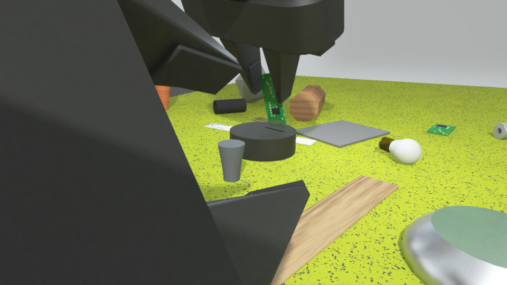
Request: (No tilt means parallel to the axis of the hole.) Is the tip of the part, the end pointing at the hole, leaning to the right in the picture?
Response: Yes
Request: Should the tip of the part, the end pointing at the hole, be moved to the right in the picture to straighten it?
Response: No
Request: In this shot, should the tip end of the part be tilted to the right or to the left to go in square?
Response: It should be tilted to the left.
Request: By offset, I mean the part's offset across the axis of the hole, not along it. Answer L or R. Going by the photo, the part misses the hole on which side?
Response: R
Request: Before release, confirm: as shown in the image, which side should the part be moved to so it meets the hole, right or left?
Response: Left
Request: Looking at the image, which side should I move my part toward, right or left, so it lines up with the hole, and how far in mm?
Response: Left, 2.9 mm
